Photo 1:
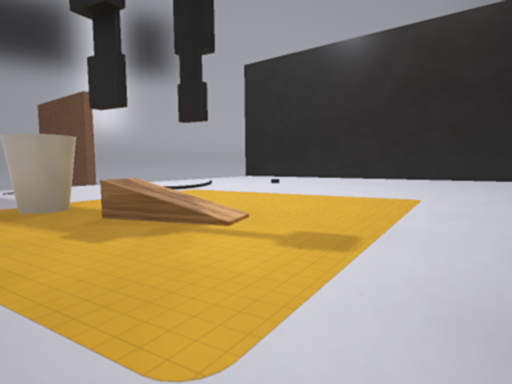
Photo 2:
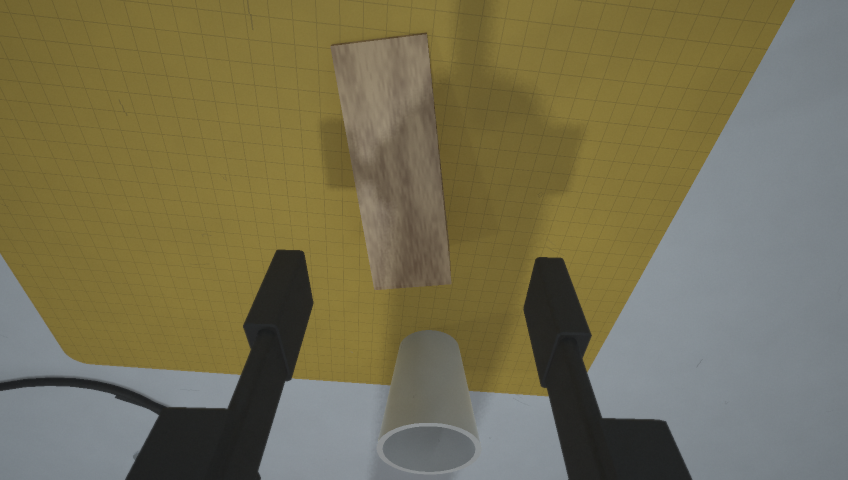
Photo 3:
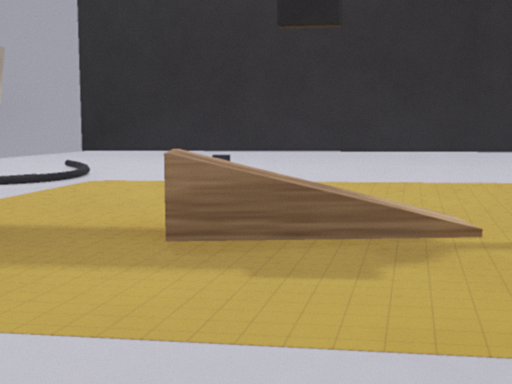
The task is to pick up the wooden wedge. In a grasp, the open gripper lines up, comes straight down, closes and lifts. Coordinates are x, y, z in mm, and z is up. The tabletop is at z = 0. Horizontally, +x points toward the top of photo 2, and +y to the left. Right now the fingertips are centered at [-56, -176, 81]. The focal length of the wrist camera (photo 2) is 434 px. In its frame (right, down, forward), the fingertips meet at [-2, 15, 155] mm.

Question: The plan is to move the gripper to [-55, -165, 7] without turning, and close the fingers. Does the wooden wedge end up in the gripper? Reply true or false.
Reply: true

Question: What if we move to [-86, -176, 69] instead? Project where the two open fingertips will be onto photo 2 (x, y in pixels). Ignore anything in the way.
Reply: [327, 311] and [512, 316]

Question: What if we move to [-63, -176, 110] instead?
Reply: [292, 359] and [541, 366]

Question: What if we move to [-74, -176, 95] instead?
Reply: [309, 342] and [528, 348]

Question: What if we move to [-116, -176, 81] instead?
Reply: [331, 379] and [508, 384]
